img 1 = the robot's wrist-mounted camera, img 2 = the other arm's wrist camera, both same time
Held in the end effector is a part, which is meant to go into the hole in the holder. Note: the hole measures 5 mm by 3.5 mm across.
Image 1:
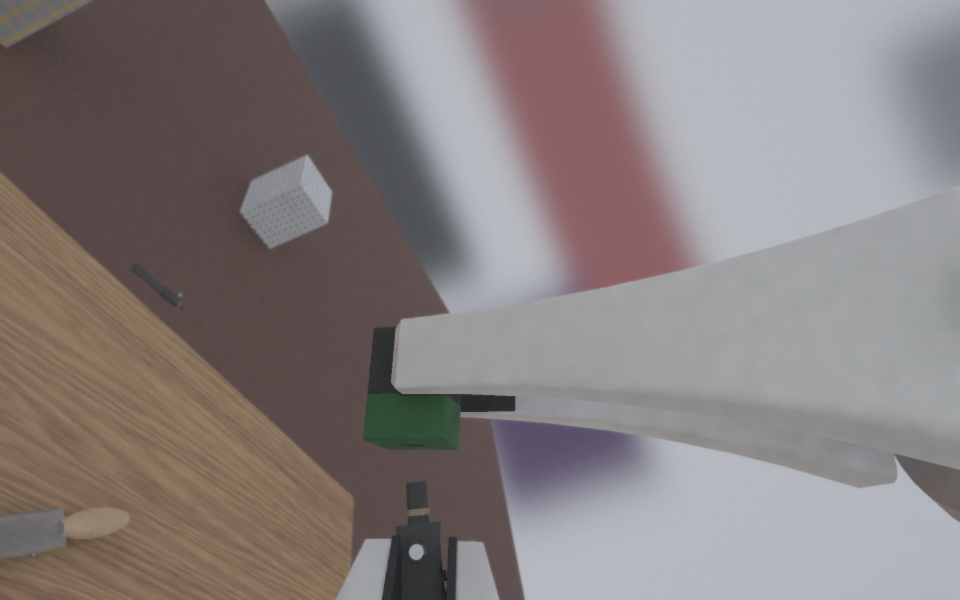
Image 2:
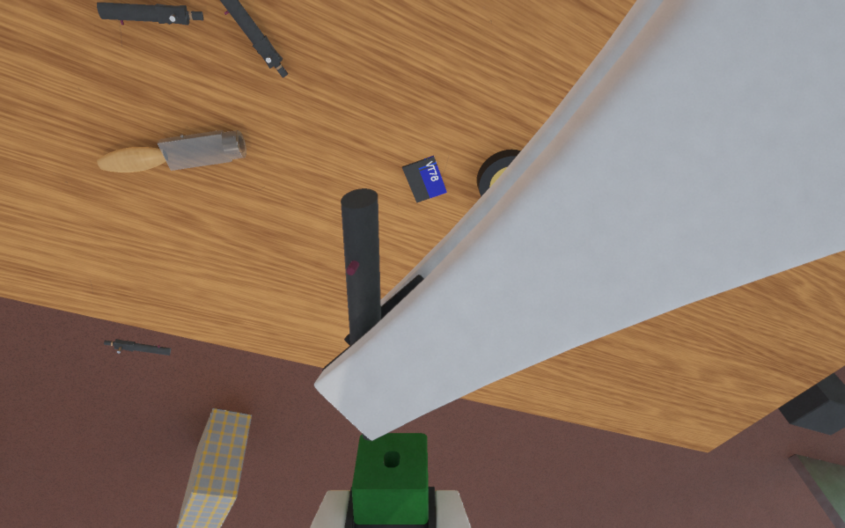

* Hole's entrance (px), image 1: (412, 445)
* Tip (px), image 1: (416, 482)
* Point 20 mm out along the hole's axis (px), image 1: (406, 548)
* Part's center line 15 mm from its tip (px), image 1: (420, 558)
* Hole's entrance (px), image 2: (391, 459)
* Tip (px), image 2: (370, 432)
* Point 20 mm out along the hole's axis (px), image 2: (389, 382)
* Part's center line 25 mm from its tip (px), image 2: (366, 338)
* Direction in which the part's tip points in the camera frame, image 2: [-0.02, 0.86, 0.51]
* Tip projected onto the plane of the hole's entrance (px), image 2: (371, 459)
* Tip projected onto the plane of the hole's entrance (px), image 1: (418, 447)

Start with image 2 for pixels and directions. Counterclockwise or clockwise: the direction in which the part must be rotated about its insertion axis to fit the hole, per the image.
counterclockwise

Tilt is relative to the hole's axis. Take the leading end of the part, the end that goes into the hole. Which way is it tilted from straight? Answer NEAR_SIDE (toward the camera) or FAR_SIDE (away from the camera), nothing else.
FAR_SIDE

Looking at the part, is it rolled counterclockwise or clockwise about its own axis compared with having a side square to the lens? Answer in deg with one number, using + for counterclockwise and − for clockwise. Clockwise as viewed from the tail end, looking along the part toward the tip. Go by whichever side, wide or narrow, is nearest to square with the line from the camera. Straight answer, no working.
-18

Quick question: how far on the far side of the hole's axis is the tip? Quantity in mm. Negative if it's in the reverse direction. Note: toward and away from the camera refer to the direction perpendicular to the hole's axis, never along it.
0.5

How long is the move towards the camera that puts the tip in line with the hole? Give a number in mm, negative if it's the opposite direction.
0.5

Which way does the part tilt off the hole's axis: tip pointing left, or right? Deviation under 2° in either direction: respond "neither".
neither
